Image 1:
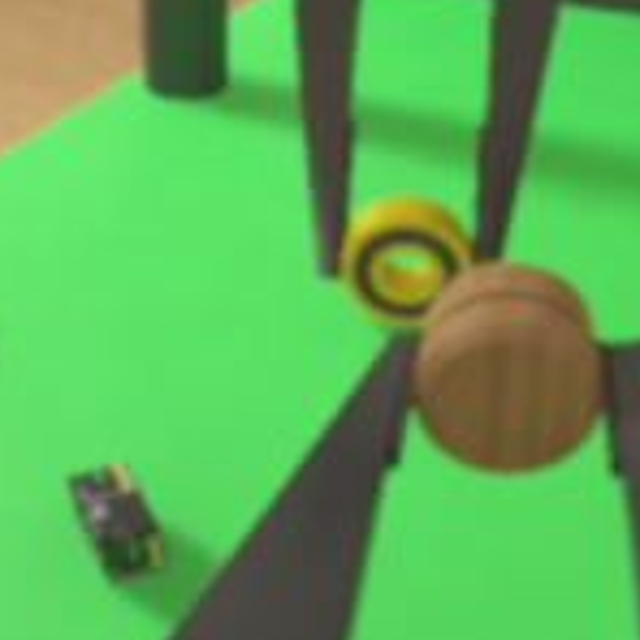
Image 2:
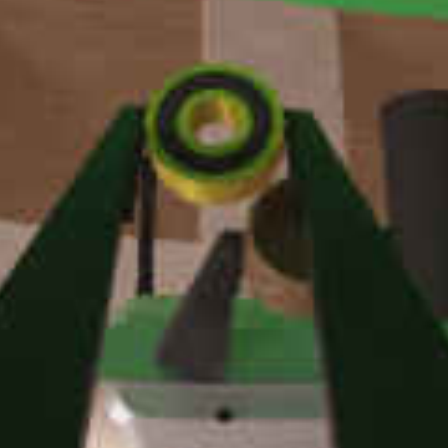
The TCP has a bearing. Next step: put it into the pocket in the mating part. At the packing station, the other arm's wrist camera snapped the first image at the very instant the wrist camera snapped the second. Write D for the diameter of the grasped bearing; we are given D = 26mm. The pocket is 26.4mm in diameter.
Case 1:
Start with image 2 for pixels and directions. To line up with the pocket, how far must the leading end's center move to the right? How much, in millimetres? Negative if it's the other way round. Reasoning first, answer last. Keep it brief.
Leading end at (217, 145), pocket at (312, 226)
Gap along the axis ≈ 31.0 mm
Pushed straight in, it lands at (215, 210)
Its miss has a component of 97.9 px to the left
Scale that way ≈ 4.56 px/mm
Offset = 97.9 / 4.56 = 21.5 mm
Answer: 21.5

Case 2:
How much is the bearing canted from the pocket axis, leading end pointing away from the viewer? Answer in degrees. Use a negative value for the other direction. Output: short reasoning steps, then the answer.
If it were straight, the bearing would be seen about 29° from end-on
It's seen about 24° from end-on
Its back end leans 29 - 24 = 5° toward the viewer, so its leading end points away from the viewer
Answer: 5

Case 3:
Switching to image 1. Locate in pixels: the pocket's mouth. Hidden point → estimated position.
(510, 334)

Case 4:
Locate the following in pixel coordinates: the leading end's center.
(406, 274)

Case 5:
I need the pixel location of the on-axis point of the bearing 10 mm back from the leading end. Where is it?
(408, 250)

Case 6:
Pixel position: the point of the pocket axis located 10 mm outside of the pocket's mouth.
(511, 308)

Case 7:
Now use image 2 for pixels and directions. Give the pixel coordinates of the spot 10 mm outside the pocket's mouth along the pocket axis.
(316, 208)

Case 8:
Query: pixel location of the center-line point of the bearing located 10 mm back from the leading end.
(214, 123)

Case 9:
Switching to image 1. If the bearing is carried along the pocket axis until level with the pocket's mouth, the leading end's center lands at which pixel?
(387, 347)
